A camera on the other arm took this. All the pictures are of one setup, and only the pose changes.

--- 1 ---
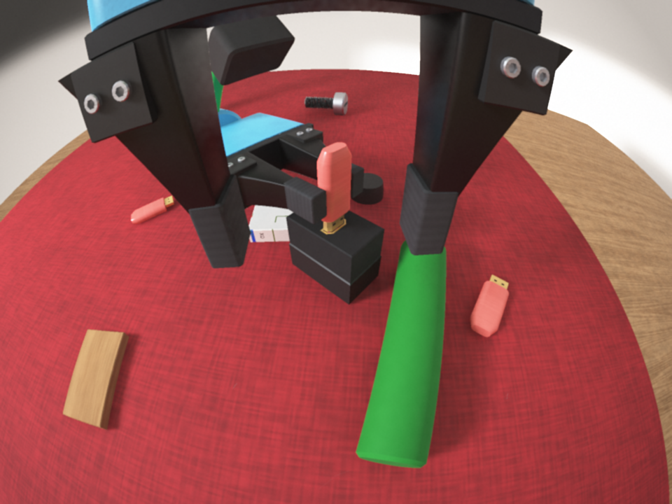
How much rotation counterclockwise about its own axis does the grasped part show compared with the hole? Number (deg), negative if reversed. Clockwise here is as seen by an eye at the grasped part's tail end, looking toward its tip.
0
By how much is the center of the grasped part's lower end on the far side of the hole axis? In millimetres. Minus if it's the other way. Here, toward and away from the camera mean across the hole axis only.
0.0
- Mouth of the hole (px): (335, 225)
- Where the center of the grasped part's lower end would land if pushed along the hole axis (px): (335, 225)

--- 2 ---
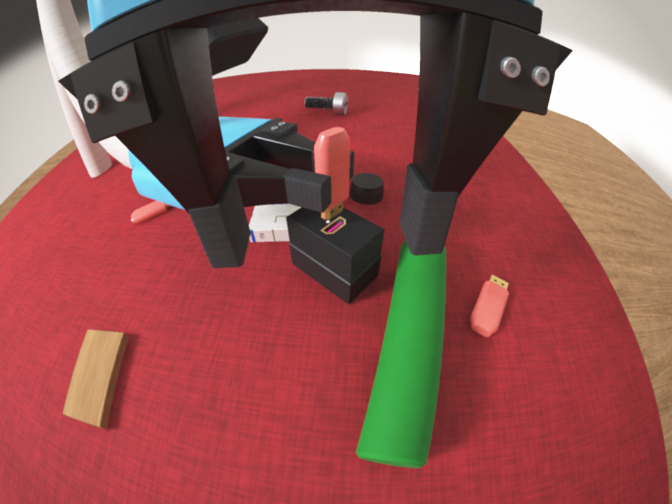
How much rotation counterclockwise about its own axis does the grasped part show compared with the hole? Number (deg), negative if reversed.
-2
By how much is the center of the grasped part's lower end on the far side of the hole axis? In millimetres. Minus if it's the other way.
1.6
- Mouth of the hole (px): (335, 225)
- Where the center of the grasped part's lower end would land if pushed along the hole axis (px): (333, 224)

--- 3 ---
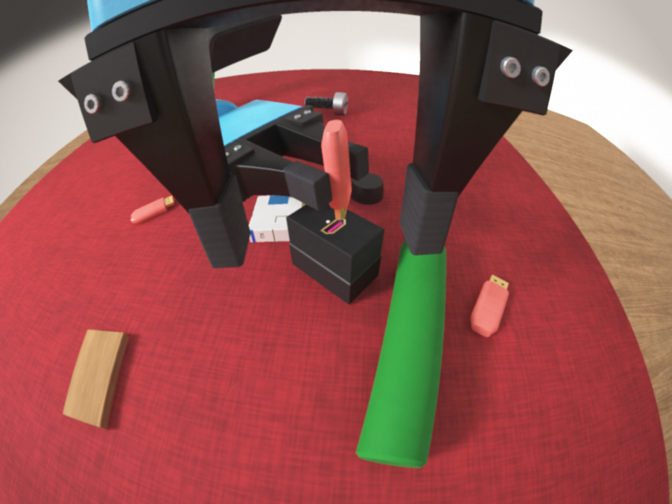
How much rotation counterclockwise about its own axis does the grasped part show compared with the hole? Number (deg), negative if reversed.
32
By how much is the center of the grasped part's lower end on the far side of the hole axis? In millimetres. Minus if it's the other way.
-4.1
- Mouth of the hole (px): (335, 225)
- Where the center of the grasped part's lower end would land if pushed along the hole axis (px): (341, 230)

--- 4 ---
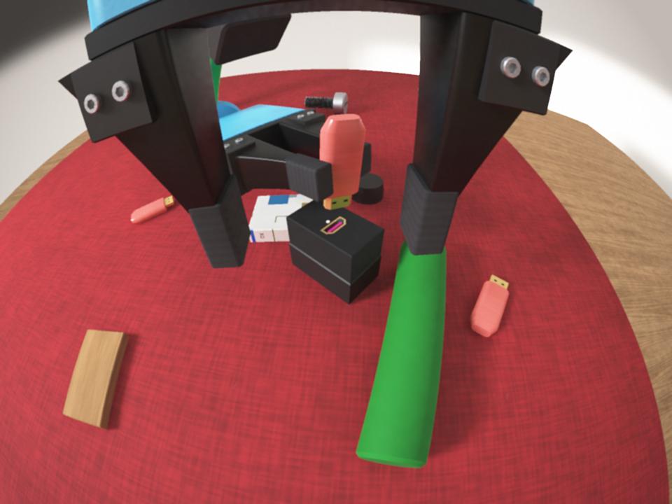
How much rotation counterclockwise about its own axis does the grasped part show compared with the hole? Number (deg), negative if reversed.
-27
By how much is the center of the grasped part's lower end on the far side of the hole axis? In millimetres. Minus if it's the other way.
-4.5
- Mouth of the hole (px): (335, 225)
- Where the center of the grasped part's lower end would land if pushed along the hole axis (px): (337, 231)
